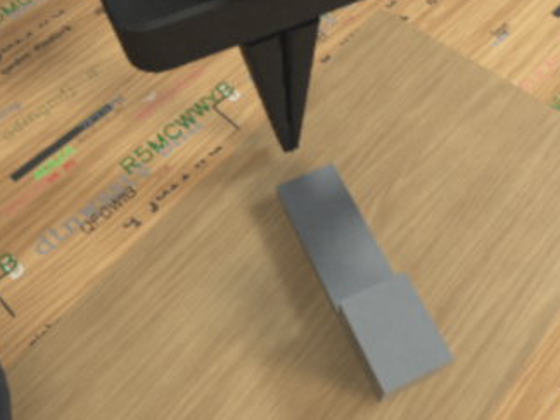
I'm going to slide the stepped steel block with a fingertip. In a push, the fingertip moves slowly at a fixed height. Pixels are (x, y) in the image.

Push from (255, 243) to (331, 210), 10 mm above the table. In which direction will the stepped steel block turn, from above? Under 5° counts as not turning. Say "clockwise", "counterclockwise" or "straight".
clockwise
